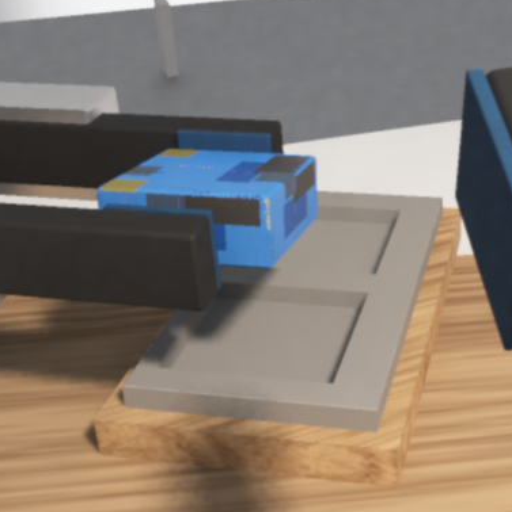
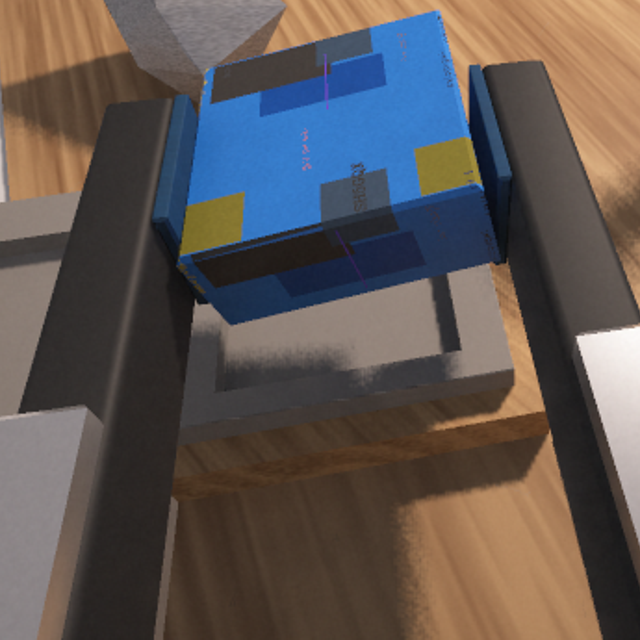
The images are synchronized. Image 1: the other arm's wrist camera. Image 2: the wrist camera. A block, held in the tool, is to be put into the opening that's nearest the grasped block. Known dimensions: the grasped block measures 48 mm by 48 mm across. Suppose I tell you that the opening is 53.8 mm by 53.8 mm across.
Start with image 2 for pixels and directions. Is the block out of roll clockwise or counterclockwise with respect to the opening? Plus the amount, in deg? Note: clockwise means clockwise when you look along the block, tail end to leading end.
Clockwise, 1°
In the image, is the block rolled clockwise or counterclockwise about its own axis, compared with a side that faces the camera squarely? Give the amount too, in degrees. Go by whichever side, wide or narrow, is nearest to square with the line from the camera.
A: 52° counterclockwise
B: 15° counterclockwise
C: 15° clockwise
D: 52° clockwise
C
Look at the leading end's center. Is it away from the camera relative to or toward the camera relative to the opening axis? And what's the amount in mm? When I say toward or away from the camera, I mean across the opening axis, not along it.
Toward, 11.1 mm
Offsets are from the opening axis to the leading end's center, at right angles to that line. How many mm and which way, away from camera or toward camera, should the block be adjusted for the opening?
11.1 mm away from the camera.
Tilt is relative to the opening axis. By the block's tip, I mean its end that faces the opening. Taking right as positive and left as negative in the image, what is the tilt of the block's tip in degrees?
8°
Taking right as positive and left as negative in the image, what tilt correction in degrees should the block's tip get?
-8°
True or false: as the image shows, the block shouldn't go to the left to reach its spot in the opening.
False
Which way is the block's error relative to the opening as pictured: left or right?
Right
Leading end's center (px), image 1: [217, 237]
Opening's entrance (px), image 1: [269, 327]
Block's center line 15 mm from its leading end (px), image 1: [214, 187]
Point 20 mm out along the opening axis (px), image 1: [264, 272]
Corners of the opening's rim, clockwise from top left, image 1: [215, 281], [368, 292], [333, 383], [157, 367]
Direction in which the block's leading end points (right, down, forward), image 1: [0.00, 0.94, 0.35]
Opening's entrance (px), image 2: [334, 272]
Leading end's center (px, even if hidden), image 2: [358, 193]
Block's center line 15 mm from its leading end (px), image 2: [332, 140]
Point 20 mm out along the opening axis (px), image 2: [318, 219]
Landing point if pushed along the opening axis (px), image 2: [382, 297]
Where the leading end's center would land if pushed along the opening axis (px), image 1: [229, 343]
